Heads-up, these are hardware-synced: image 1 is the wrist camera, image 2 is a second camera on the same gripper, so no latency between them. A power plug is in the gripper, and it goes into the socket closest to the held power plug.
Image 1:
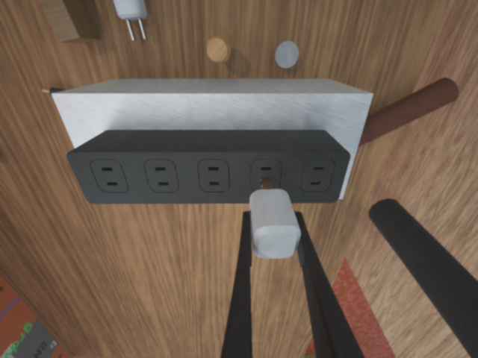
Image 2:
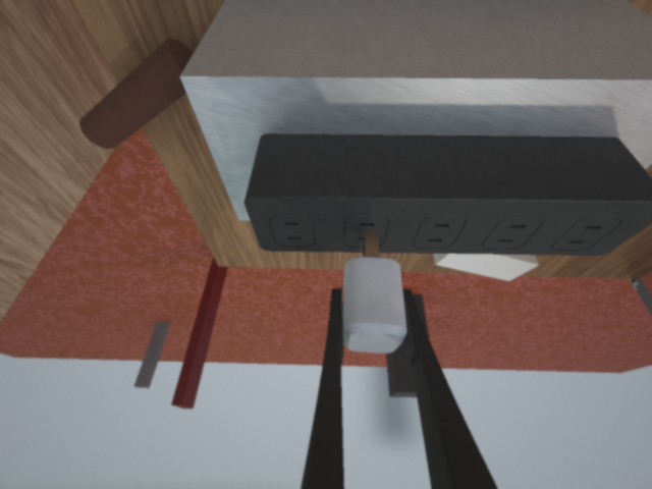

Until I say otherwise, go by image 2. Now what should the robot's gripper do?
Swing the power plug's tail end 5° further from the camera, pivoting on its leading end. Shift the power plug 2.0 mm to the left and 3.5 mm further from the camera. Then slide it straight in.
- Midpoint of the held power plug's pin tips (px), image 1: [264, 185]
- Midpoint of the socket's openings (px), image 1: [265, 176]
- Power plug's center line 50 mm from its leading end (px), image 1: [275, 240]
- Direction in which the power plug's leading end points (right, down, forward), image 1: [-0.04, -0.58, 0.81]
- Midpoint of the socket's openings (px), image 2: [365, 232]
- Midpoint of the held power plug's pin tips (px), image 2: [369, 238]
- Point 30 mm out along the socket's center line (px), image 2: [368, 283]
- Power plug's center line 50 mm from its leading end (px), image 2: [372, 333]
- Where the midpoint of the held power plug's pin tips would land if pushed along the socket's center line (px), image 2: [368, 228]
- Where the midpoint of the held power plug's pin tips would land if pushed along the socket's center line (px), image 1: [263, 180]
